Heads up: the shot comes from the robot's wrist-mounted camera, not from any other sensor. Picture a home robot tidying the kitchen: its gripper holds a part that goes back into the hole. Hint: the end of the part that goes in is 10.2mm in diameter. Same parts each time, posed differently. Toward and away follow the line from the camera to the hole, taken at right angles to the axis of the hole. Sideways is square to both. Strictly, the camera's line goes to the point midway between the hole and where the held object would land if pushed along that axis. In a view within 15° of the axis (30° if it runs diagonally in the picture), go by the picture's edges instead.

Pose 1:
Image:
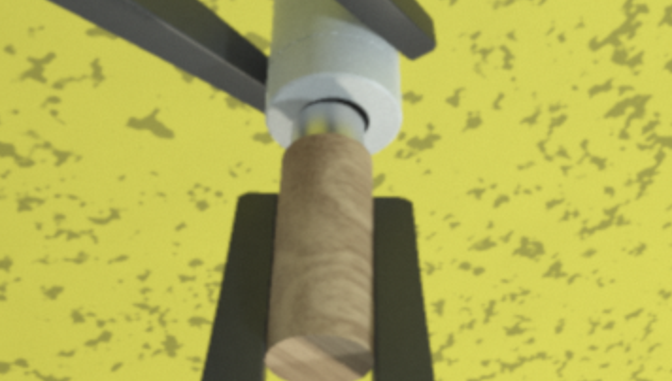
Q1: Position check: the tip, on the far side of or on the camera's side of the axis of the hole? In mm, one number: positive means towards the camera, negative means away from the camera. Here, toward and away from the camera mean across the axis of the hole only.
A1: 1.4
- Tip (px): (328, 126)
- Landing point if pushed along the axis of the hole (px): (328, 115)
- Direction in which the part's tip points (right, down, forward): [-0.01, -0.74, 0.67]

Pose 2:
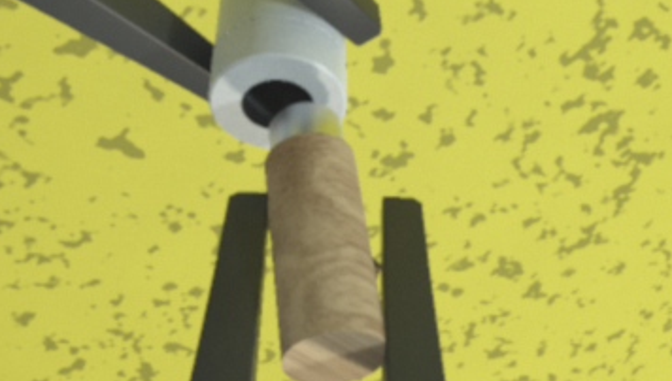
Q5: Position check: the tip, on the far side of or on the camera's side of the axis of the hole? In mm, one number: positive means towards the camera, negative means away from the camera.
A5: -0.5
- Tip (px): (305, 126)
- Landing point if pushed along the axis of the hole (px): (305, 108)
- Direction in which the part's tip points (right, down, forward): [-0.14, -0.74, 0.66]

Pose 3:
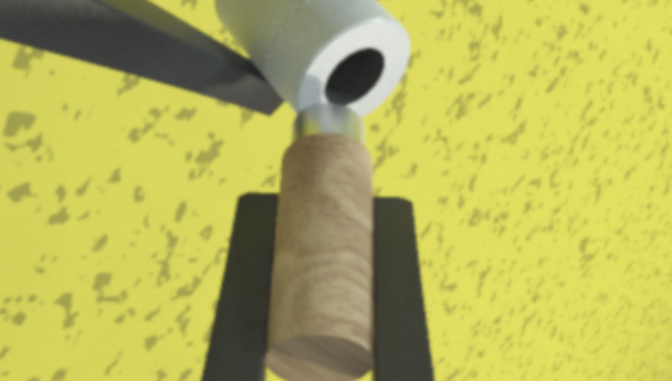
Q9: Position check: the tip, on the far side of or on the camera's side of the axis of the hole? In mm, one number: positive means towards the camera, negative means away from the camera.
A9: -0.2
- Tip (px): (328, 126)
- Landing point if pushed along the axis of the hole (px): (316, 112)
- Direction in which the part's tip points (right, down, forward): [-0.01, -0.74, 0.67]

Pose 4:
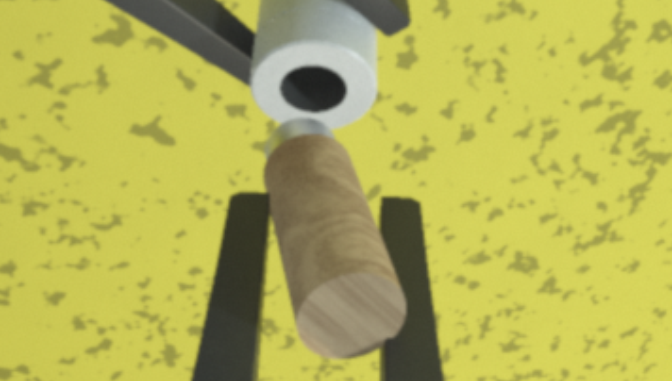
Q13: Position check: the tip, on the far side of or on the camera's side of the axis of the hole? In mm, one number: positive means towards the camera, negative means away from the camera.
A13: 1.9
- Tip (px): (300, 147)
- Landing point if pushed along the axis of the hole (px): (304, 80)
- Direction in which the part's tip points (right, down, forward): [-0.22, -0.51, 0.83]

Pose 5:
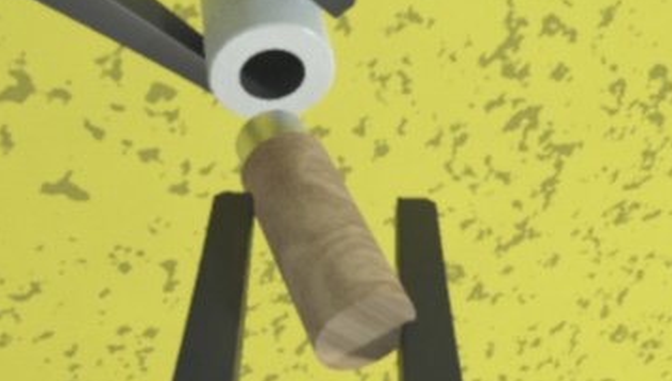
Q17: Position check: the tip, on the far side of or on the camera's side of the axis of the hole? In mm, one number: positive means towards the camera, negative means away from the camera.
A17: 2.2
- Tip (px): (269, 137)
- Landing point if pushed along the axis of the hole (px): (257, 66)
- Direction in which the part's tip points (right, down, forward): [-0.38, -0.61, 0.69]

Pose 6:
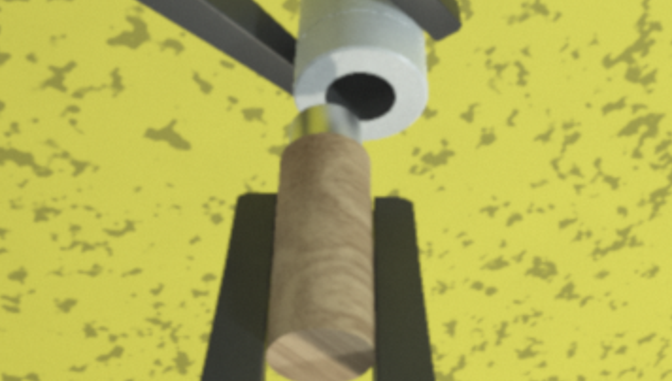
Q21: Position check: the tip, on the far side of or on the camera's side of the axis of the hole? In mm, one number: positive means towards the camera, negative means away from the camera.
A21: 0.2
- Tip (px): (325, 128)
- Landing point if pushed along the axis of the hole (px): (327, 95)
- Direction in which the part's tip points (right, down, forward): [-0.02, -0.72, 0.69]

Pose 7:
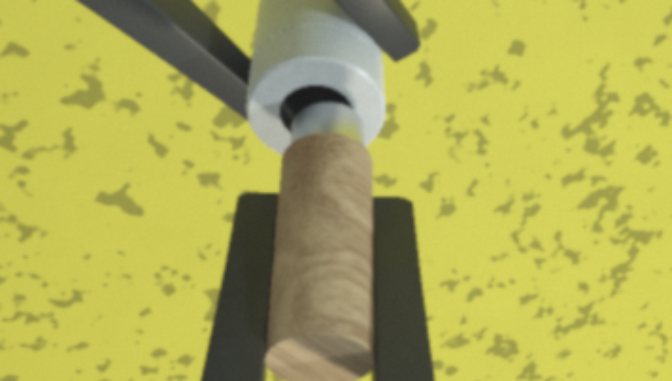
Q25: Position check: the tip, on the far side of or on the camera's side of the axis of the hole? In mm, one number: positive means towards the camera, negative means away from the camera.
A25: -0.7
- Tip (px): (328, 126)
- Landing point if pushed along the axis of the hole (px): (328, 117)
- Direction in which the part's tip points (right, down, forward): [-0.01, -0.74, 0.67]

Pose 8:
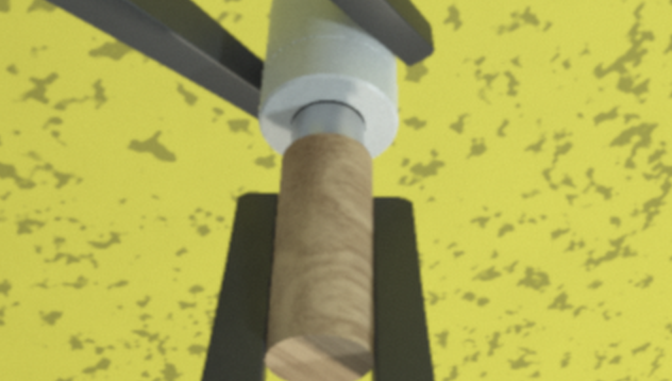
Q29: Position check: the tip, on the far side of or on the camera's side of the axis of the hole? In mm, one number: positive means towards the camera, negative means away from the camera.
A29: 0.0
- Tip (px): (328, 126)
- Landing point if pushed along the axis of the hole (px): (328, 125)
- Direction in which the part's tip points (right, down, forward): [-0.01, -0.74, 0.67]
